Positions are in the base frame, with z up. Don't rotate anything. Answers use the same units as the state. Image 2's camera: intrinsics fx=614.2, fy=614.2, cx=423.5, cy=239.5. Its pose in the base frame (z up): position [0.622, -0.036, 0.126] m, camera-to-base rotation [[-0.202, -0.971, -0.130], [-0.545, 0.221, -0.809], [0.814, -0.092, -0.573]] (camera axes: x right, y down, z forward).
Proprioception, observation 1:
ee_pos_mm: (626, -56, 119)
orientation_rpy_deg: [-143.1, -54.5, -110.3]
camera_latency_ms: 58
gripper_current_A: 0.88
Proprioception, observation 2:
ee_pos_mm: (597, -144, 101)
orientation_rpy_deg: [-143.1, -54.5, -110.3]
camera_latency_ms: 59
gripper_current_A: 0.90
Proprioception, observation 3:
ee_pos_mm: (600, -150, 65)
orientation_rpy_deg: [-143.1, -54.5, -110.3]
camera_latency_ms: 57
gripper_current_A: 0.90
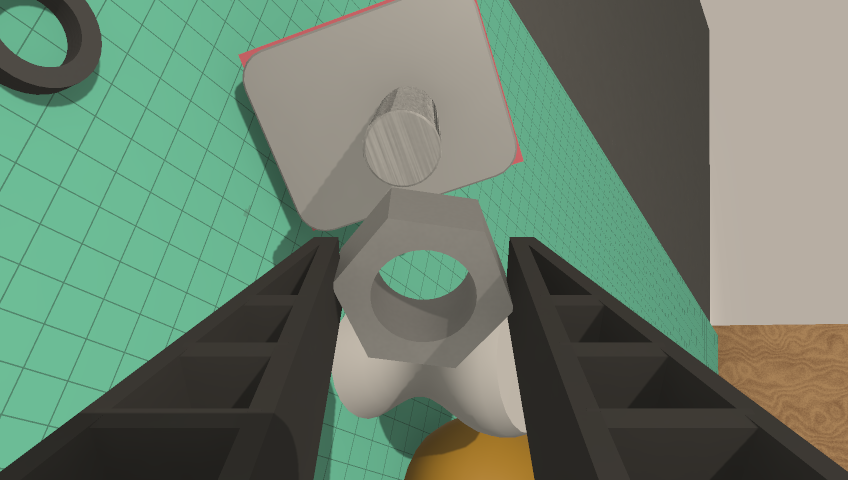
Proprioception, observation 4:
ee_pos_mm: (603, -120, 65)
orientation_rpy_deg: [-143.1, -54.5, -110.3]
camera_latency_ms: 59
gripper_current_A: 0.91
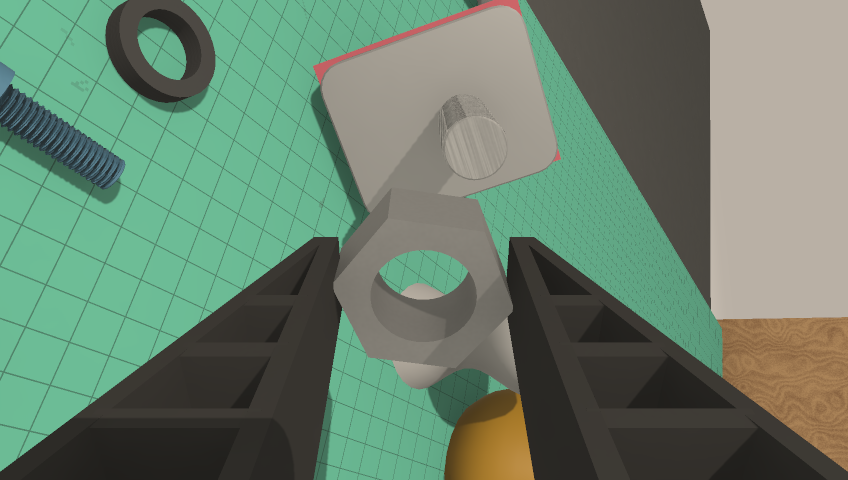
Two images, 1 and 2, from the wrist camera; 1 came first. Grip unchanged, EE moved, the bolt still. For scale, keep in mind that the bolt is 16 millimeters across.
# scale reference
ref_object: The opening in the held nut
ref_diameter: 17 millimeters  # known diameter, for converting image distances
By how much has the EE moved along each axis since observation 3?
(3, 30, 0)

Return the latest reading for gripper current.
0.91 A
